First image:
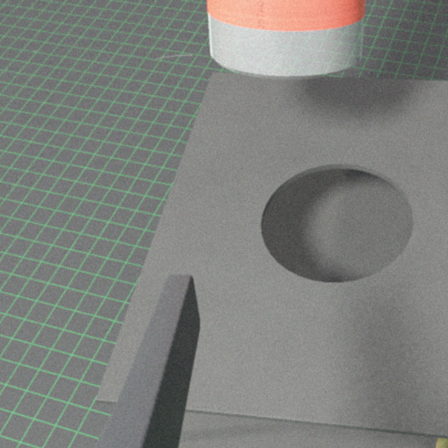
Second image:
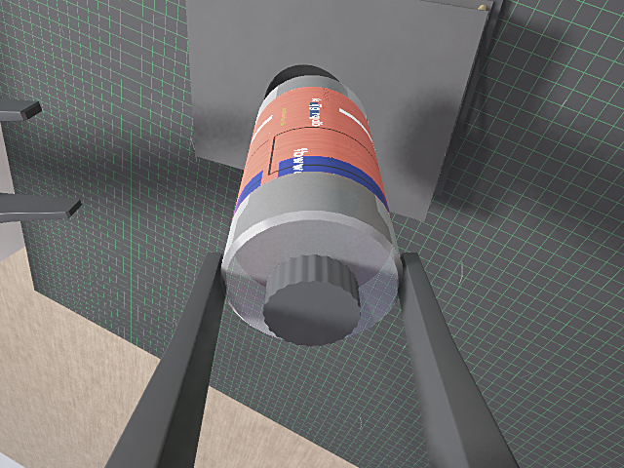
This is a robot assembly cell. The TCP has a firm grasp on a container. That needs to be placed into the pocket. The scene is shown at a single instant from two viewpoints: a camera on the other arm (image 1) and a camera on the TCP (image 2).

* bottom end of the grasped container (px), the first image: (286, 56)
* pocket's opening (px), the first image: (336, 219)
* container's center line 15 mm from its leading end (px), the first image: (286, 20)
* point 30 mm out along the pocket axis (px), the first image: (333, 175)
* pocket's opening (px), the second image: (307, 115)
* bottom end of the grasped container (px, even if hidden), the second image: (311, 129)
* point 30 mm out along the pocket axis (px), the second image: (291, 129)
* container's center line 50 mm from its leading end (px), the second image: (311, 175)
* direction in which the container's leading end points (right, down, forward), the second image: [0.00, -0.62, 0.79]
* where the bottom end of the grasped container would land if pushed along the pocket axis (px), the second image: (349, 96)
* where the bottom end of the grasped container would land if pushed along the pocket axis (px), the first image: (302, 171)

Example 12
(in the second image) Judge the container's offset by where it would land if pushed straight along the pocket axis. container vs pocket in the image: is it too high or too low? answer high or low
high

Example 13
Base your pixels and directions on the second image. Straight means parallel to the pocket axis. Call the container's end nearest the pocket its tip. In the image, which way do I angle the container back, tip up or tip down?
Tip down

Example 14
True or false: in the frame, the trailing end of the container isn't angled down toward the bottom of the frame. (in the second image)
False

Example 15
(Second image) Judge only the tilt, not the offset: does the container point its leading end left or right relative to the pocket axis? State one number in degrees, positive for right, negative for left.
-21

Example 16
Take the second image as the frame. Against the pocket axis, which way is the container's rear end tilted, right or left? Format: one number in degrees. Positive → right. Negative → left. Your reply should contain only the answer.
+21

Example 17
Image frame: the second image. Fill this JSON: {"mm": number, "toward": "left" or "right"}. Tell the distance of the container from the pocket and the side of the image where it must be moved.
{"mm": 31.0, "toward": "left"}

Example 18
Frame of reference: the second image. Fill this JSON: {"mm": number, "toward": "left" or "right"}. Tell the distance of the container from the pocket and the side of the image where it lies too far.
{"mm": 31.0, "toward": "right"}
